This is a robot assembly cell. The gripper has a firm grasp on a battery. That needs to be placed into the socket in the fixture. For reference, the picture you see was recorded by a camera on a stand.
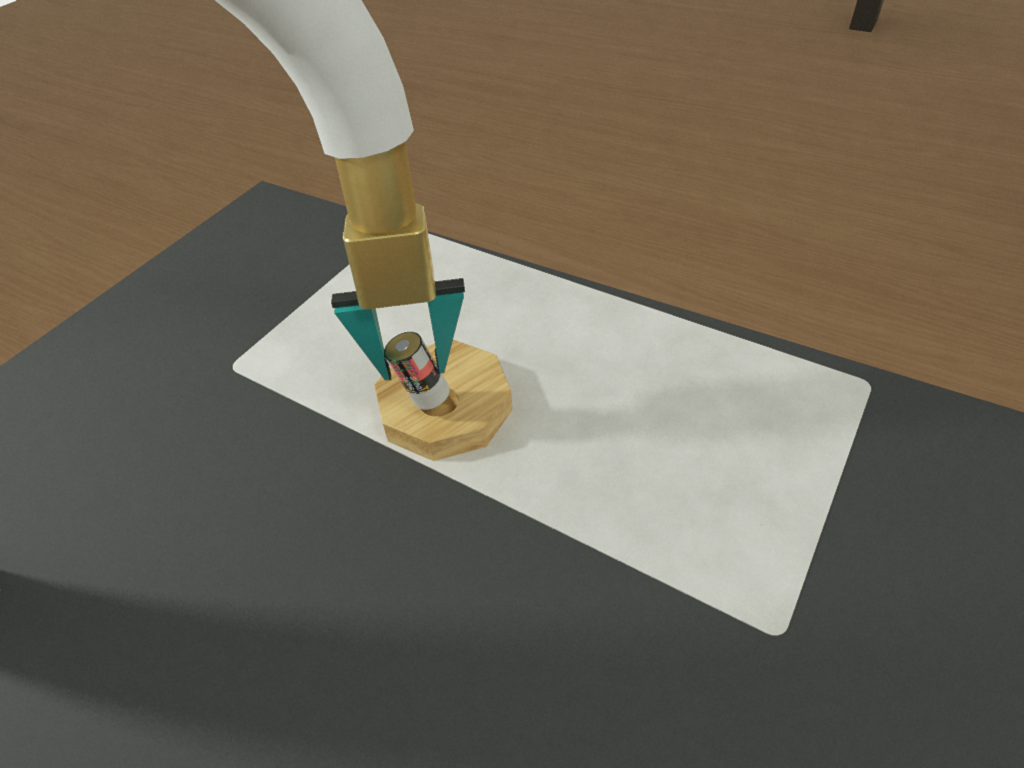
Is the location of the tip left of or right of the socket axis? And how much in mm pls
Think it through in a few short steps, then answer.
Tip at [431, 394], socket at [438, 401]
Gap along the axis ≈ 16.0 mm
Pushed straight in, it lands at [434, 406]
Its miss has a component of 5.8 px left
Scale that way ≈ 1.15 px/mm
Offset = 5.8 / 1.15 = 5.0 mm
Answer: left, 5.0 mm
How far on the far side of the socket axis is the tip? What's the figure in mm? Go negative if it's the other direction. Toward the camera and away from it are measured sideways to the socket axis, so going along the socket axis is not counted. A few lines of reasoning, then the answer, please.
Tip at [431, 394], socket at [438, 401]
Gap along the axis ≈ 16.0 mm
Pushed straight in, it lands at [434, 406]
Its miss has a component of 4.4 px towards the camera
Scale that way ≈ 0.85 px/mm
Offset = 4.4 / 0.85 = 5.2 mm
Answer: -5.2
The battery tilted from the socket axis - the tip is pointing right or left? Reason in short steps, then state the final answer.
Tip at [431, 394]
50 mm back along its center line: [408, 355]
If it were straight, that would be at [423, 352]
The difference has a component of 15.4 px left
At about 1.26 px/mm, that's 15.4 / 1.26 = 12.2 mm
Its rear end leans asin(12.2 / 50) = 14° that way, so its tip points right
Answer: right
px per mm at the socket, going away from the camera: 0.8
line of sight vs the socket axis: 42°
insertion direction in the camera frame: [0.05, 0.68, 0.74]
